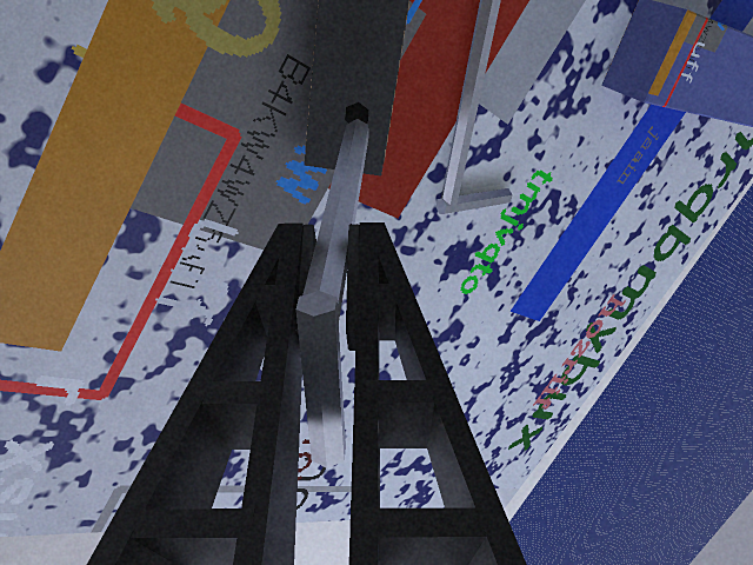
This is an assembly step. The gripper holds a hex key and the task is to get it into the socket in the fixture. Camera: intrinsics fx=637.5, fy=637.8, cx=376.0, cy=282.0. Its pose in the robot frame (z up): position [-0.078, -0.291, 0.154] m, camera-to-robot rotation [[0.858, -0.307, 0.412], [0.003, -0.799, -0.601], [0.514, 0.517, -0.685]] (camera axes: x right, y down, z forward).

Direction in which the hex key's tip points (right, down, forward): [0.05, -0.55, 0.84]
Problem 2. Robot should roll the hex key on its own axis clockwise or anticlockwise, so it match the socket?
clockwise
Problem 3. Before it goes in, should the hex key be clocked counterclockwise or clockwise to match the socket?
clockwise
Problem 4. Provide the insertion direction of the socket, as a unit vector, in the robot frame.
[0.52, -0.09, -0.85]
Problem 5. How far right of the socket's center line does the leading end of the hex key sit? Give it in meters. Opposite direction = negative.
0.0006
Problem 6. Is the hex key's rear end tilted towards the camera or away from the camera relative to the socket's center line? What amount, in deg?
Away, 1 deg
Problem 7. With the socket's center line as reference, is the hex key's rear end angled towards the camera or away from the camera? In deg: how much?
Away, 1 deg
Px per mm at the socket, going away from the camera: 3.8
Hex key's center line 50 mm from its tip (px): (337, 229)
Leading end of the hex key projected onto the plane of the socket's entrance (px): (359, 115)
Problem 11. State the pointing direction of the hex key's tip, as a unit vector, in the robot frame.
[0.55, -0.07, -0.83]
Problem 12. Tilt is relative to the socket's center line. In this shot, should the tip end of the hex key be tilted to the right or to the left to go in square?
It should be tilted to the left.
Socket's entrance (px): (356, 115)
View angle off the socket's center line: 17 deg
